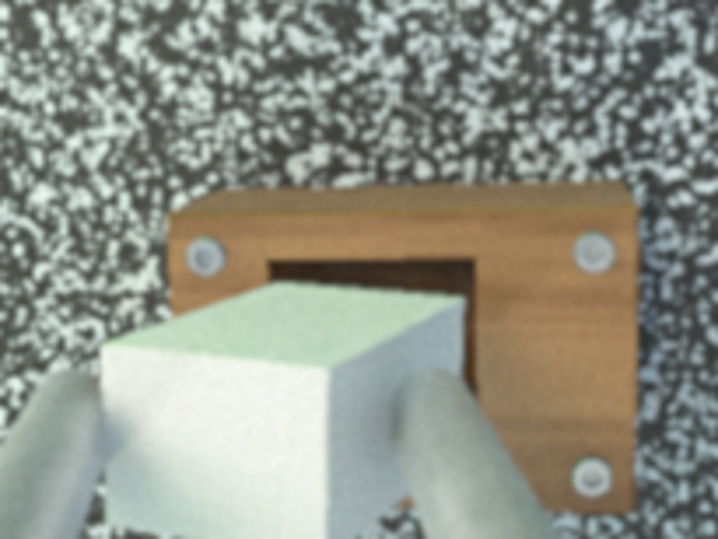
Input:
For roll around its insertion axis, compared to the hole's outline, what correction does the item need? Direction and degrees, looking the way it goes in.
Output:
Counterclockwise 2°

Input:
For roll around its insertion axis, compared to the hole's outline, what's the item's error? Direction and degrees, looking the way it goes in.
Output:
Clockwise 2°

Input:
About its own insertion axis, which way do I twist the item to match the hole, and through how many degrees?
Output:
Counterclockwise, through 2 degrees.

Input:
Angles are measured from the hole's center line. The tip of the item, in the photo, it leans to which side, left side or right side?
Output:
right

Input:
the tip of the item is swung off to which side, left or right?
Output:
right

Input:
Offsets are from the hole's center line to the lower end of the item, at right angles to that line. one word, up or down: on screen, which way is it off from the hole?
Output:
down

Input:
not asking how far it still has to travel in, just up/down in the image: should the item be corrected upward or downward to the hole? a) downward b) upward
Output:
b
